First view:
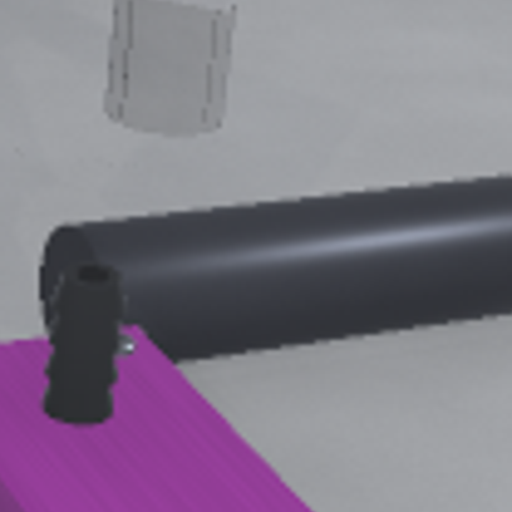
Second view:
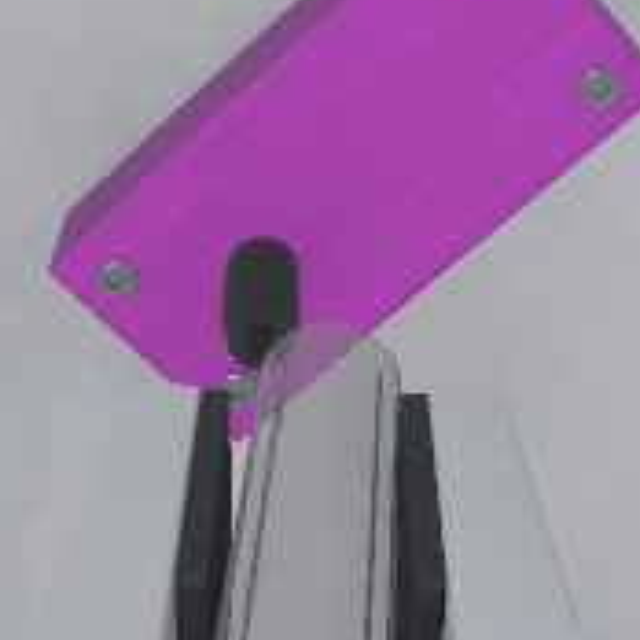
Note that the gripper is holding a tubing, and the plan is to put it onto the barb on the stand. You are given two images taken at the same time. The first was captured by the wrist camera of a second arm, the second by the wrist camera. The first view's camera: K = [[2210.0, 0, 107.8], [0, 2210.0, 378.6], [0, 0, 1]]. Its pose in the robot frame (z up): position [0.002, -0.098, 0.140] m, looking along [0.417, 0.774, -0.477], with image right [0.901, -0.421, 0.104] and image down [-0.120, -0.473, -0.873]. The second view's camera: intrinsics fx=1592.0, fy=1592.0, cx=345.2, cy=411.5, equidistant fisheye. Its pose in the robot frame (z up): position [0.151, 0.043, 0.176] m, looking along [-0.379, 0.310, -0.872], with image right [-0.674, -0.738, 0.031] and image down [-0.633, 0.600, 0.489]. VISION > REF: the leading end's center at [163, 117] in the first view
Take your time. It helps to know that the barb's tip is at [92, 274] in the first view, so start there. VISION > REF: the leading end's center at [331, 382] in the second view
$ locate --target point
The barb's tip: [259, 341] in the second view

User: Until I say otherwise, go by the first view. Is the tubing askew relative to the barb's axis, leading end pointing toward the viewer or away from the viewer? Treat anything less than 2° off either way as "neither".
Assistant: Toward

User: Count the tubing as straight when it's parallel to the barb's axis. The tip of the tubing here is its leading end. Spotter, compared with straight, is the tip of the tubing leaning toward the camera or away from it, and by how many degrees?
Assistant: Toward the camera, 5°

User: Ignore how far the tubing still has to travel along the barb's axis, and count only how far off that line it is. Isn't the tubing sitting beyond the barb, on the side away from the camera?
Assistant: No

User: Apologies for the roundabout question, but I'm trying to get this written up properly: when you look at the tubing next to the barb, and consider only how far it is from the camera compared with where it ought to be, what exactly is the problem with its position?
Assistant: It's too close to the camera

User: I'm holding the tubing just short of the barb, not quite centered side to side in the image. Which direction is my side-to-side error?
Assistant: Rightward.

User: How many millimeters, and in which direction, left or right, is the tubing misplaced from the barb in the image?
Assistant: 5 mm, right
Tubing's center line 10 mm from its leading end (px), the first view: [173, 20]
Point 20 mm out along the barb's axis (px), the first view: [111, 102]
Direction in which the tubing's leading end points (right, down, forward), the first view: [-0.09, 0.91, 0.40]
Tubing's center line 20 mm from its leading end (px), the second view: [317, 520]
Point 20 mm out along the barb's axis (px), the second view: [256, 444]
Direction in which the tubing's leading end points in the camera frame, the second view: [0.04, -0.52, 0.85]
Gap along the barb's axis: 22 mm
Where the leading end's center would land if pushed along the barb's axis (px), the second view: [325, 273]
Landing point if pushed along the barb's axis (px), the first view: [139, 314]
